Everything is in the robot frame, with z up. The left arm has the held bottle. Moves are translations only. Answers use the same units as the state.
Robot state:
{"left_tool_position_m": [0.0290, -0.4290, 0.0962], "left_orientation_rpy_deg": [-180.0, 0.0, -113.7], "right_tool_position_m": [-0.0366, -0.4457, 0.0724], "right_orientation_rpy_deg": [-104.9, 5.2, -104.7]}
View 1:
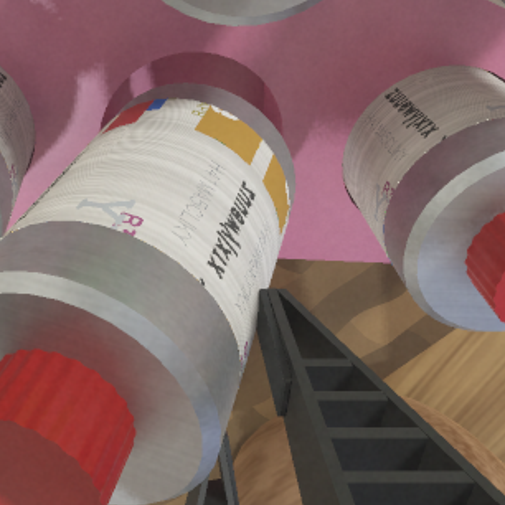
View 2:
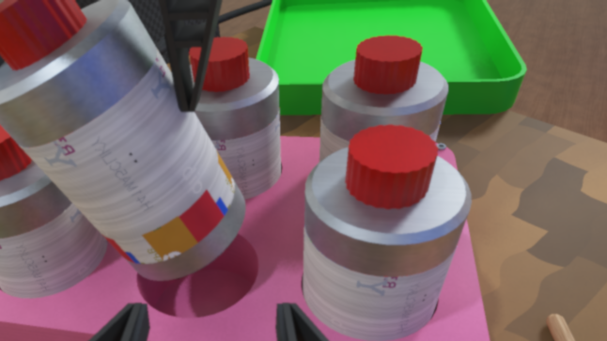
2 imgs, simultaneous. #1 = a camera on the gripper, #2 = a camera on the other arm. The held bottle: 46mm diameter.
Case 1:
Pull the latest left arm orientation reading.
[-180.0, 0.0, -113.7]
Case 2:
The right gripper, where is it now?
[-0.0366, -0.4457, 0.0724]
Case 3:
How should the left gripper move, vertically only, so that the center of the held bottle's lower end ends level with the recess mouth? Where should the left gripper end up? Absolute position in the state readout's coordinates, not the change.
[0.0290, -0.4290, 0.0776]
